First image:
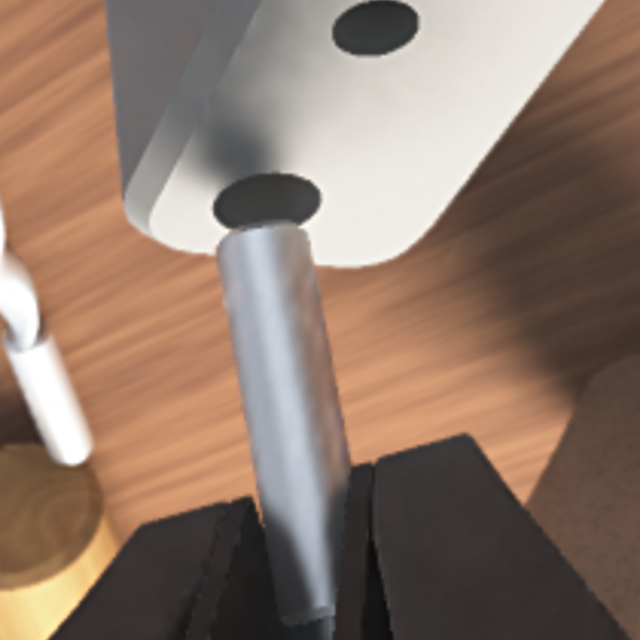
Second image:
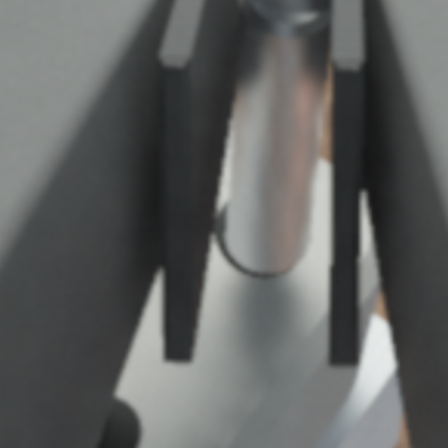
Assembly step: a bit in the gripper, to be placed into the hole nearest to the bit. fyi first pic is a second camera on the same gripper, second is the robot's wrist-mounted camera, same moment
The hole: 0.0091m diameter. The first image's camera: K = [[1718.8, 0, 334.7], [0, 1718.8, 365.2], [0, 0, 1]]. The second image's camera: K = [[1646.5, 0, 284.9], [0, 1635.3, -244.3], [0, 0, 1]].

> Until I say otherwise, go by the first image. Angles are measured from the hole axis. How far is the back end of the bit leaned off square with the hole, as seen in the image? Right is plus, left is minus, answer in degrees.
2°
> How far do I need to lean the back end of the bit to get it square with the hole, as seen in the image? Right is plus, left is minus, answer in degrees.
-2°
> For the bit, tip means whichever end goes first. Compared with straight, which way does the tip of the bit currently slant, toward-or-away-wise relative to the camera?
Toward the camera
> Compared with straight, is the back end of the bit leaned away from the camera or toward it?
Away from the camera
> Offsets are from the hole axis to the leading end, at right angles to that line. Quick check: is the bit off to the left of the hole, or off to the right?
It's off to the left.
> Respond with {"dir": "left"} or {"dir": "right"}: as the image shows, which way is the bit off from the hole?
{"dir": "left"}
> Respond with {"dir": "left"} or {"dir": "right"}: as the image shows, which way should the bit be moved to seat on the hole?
{"dir": "right"}
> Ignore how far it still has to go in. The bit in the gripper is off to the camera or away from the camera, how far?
To the camera, 3 mm.
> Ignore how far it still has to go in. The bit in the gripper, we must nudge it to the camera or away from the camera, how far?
Away from the camera, 3 mm.
